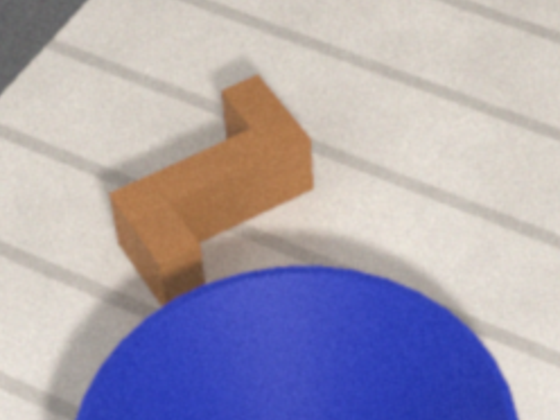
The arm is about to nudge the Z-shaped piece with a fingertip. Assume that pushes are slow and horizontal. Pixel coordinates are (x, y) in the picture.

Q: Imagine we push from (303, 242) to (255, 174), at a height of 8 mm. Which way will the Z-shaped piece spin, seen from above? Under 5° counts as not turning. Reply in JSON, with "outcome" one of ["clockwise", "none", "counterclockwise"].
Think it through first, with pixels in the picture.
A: In the picture, it goes mostly up.
The center of mass is at (214, 191). Projected to the push's height, it's at (215, 202).
The push's line passes right of the center of mass.
Pushing up, right of the center of mass, turns it counterclockwise.
Answer: {"outcome": "counterclockwise"}
